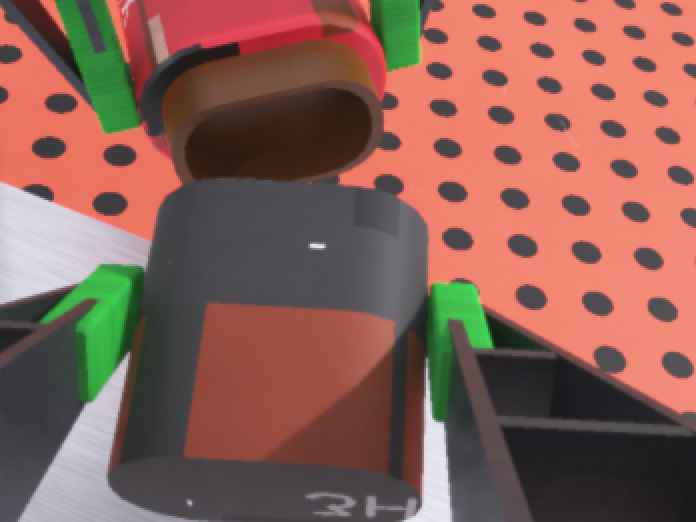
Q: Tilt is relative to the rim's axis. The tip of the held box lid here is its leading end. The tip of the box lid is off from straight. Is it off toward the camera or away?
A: toward
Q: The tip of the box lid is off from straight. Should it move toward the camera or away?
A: away
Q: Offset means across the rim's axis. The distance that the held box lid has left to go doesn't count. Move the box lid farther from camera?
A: Yes
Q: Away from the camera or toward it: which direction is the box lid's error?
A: Toward the camera.
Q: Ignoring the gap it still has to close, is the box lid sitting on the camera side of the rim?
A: Yes
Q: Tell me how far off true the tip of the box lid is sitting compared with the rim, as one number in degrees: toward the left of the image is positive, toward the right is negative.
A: -19.1°
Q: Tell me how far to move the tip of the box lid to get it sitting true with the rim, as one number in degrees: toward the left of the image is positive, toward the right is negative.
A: 19.1°
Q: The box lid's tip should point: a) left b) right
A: a
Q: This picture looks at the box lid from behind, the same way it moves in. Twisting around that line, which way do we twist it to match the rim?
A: Counterclockwise.
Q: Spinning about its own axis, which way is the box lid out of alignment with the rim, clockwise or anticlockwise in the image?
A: It's out clockwise.
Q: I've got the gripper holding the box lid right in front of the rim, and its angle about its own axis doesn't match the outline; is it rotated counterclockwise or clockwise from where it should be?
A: It's rotated 3.5° clockwise from where it should be.
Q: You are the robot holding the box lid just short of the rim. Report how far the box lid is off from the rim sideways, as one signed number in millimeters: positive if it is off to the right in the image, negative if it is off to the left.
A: -1.7 mm
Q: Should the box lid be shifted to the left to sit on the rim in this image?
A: No
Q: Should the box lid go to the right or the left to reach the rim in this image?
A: The right
